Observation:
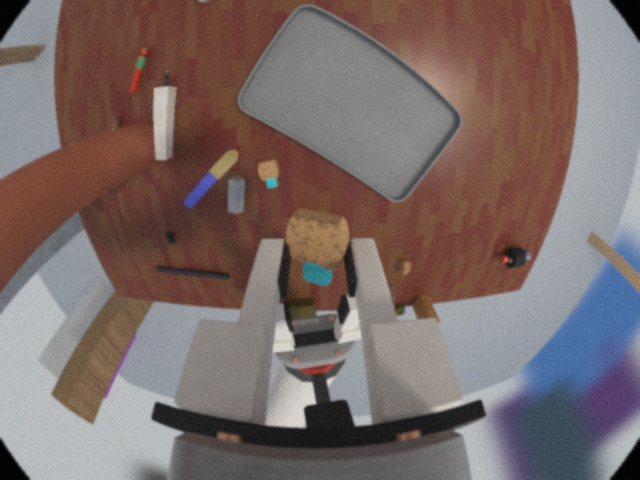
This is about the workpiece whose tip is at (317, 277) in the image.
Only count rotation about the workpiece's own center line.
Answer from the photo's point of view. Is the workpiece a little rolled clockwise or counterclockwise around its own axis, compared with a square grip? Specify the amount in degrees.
clockwise, 21.9°

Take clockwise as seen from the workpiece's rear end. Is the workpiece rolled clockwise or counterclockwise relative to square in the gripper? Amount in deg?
clockwise, 21.9°

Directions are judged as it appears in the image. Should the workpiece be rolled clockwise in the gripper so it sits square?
no
